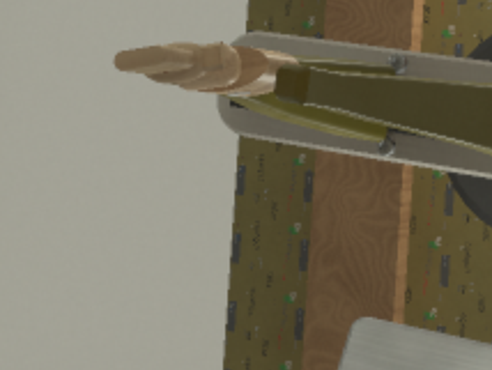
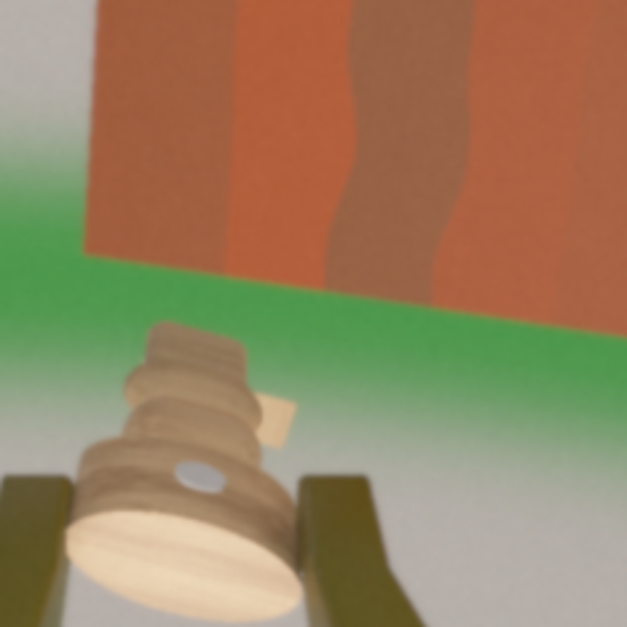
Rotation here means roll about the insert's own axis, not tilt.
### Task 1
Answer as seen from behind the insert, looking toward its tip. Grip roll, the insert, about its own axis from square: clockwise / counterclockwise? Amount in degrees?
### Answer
Clockwise, 16 degrees
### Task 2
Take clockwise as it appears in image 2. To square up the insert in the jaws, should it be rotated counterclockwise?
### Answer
Yes
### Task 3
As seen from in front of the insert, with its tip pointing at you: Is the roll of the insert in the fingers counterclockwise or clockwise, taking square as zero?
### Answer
Counterclockwise
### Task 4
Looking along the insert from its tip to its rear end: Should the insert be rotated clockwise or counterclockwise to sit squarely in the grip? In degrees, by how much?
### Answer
Clockwise, 16 degrees
